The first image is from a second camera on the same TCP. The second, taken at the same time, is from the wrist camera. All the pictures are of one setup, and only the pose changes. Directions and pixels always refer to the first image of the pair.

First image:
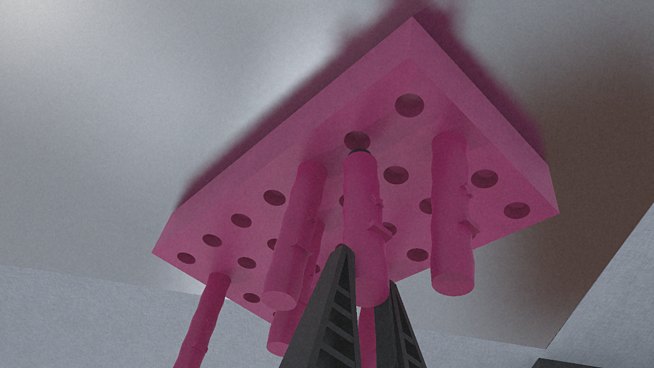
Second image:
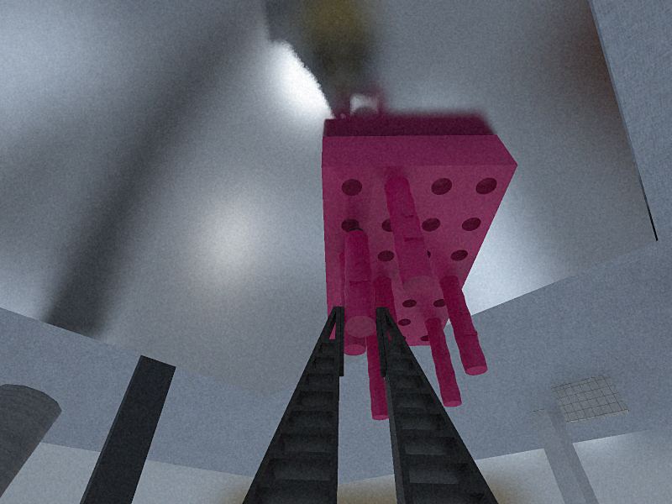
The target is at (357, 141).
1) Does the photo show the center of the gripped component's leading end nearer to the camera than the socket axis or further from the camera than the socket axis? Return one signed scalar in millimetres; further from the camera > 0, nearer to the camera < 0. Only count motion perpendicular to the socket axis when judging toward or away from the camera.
2.4

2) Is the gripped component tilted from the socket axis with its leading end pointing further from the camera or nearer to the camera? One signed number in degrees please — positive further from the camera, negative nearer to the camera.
11

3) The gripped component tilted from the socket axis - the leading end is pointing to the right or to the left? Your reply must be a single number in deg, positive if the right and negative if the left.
-6
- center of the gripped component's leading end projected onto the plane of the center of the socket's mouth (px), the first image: (361, 146)
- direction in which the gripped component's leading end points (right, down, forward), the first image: [0.03, -0.56, 0.83]

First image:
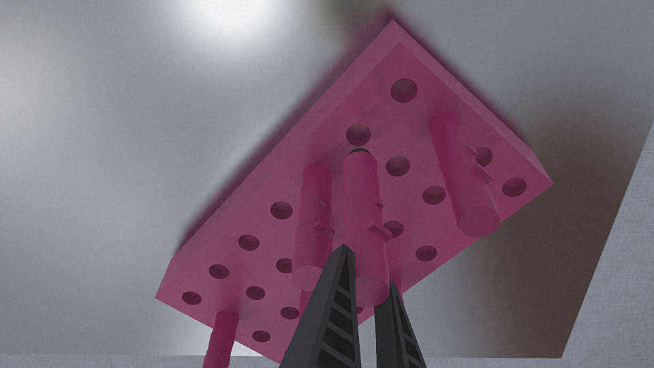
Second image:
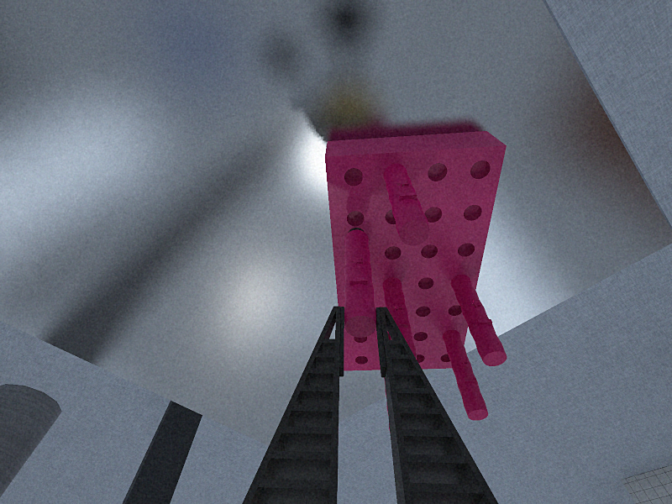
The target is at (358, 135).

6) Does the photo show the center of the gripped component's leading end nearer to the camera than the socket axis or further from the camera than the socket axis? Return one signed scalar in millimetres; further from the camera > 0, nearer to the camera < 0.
0.0

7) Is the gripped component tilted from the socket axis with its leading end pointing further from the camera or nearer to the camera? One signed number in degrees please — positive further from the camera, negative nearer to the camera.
0

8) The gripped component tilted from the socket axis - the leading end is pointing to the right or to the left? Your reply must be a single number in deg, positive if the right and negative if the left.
0
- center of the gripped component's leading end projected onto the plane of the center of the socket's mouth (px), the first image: (358, 135)
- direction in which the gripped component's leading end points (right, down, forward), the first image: [0.03, -0.56, 0.83]

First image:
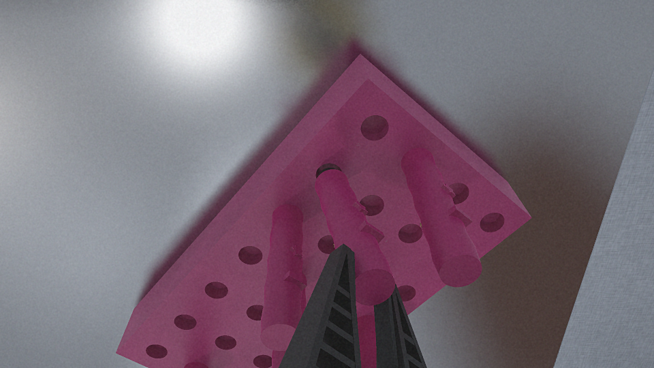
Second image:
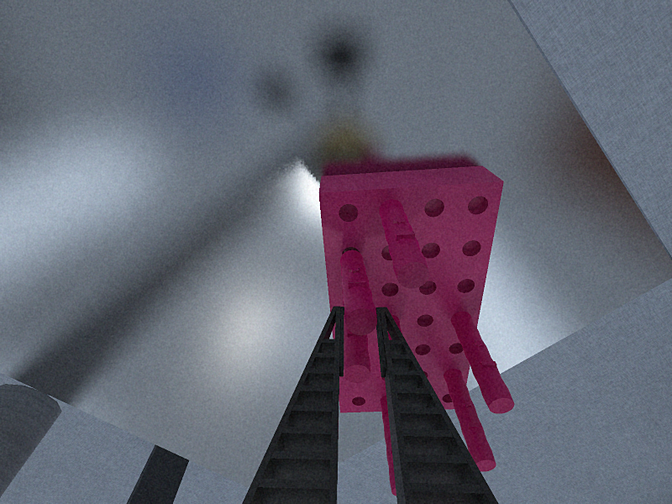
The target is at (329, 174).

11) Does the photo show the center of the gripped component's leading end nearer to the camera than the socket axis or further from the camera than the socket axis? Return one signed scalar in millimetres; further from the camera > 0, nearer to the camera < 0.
0.4

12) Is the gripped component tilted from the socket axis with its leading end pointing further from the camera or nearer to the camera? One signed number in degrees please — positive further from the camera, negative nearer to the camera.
5

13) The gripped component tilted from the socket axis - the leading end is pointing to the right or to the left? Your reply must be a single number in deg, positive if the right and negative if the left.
-8
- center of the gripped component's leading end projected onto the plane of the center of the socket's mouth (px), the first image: (328, 175)
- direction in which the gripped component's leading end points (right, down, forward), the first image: [-0.17, -0.43, 0.89]

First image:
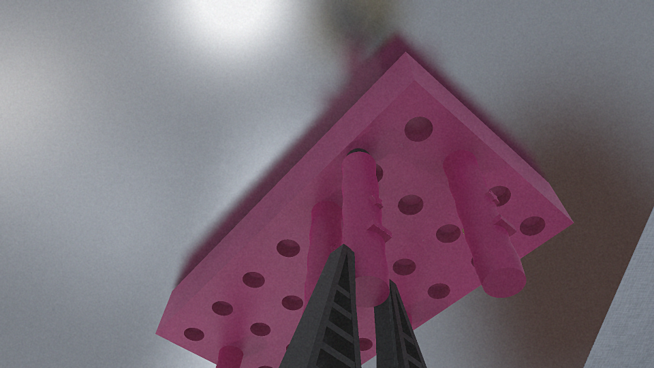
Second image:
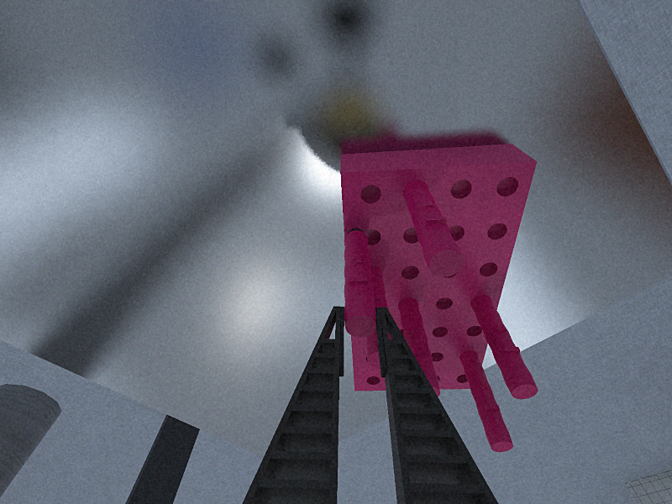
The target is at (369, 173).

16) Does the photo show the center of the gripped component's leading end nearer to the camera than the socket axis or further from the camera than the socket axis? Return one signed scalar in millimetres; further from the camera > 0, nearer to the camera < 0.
-9.3

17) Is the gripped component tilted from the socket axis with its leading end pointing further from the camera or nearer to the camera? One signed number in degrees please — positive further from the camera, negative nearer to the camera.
0

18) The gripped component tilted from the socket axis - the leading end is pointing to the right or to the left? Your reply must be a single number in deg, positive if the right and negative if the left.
-1
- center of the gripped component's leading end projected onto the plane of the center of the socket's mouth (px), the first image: (358, 156)
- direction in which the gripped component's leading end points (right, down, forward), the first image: [0.02, -0.56, 0.83]

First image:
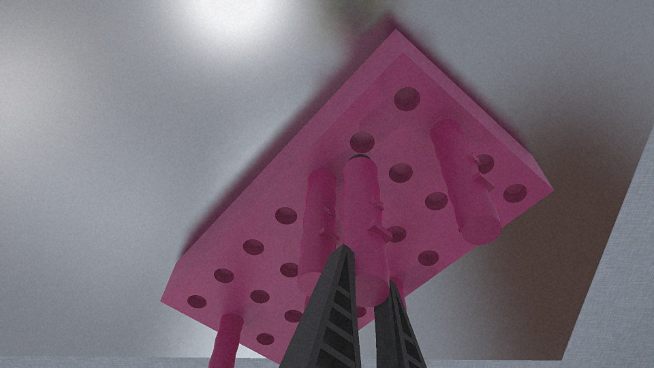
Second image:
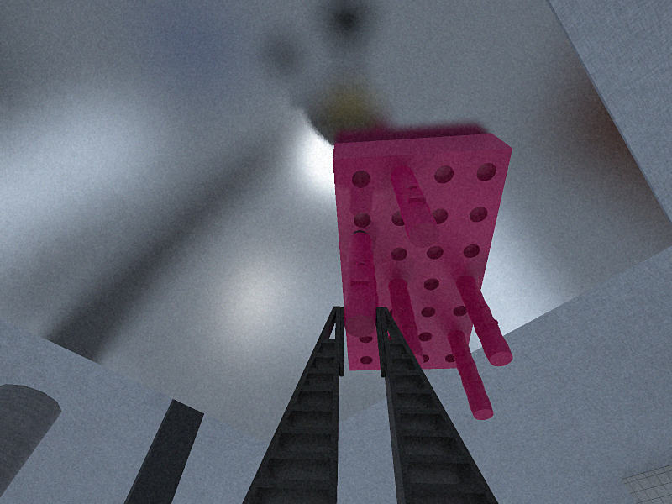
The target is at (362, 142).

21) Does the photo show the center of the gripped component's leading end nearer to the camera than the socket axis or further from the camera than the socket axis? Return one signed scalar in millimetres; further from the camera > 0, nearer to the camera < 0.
-1.8

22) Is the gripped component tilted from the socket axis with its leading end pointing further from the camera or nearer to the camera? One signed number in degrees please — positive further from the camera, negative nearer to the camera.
3
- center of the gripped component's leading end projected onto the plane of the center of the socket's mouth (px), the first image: (358, 139)
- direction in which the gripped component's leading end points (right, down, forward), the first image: [0.03, -0.52, 0.85]
